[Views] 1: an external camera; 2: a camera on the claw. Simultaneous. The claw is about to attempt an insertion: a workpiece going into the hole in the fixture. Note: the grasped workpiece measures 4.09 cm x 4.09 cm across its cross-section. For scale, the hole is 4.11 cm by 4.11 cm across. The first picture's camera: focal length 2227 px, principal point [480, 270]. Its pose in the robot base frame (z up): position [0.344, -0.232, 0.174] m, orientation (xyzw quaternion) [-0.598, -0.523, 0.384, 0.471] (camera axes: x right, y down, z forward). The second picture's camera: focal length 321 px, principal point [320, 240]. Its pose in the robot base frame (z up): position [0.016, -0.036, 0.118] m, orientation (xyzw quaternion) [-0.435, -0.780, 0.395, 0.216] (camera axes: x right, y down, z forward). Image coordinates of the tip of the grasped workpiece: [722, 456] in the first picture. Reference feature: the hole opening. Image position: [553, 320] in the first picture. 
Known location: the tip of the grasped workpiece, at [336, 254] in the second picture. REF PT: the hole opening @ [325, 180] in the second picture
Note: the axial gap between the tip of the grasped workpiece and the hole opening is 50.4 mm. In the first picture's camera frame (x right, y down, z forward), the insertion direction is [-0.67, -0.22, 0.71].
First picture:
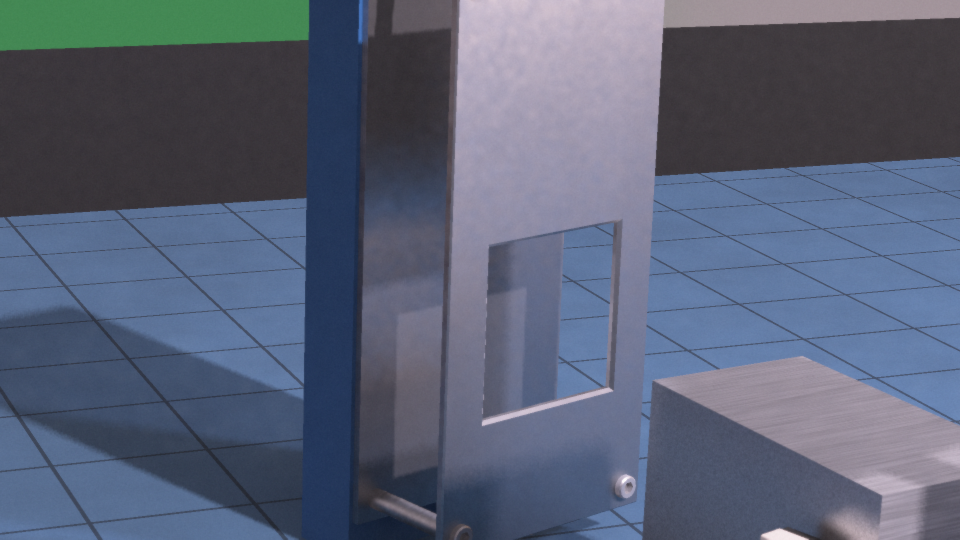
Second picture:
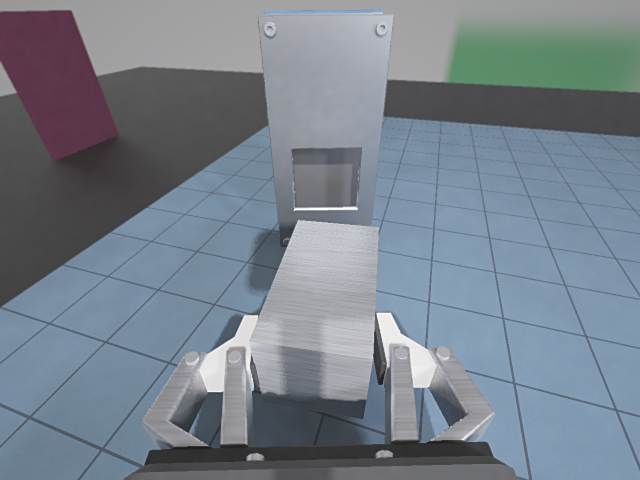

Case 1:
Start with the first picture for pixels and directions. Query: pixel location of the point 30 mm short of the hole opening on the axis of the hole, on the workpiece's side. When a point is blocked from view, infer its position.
[646, 351]

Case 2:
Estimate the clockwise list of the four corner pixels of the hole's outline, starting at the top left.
[491, 247], [620, 222], [611, 388], [485, 421]

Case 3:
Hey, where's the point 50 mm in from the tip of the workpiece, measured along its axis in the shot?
[872, 535]

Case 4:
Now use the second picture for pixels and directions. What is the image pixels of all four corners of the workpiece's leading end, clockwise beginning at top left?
[298, 220], [378, 227], [371, 286], [301, 278]

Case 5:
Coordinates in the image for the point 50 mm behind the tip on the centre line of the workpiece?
[321, 330]

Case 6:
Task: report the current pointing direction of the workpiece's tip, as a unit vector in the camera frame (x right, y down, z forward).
[0.17, -0.59, 0.79]

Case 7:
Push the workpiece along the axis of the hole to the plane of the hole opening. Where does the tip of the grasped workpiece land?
[332, 207]

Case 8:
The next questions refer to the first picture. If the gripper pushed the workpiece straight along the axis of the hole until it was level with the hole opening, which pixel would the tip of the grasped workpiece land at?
[563, 397]

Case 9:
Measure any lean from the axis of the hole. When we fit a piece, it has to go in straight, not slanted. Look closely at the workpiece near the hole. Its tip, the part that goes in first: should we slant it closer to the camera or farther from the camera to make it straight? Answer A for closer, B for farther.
A

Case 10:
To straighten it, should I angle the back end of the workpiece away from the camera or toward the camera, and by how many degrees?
Away from the camera, 10 degrees

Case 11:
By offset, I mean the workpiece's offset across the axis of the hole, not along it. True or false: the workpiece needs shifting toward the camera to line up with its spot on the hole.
True

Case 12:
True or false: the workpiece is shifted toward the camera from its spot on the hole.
False

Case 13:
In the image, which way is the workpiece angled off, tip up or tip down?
Tip up

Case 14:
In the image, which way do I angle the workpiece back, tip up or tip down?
Tip down

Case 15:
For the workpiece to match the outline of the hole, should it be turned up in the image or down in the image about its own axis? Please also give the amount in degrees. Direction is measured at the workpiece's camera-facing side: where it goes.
0°

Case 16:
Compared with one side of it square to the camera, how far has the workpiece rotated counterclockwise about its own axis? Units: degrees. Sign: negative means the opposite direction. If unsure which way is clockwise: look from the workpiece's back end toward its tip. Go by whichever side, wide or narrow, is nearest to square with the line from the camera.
30
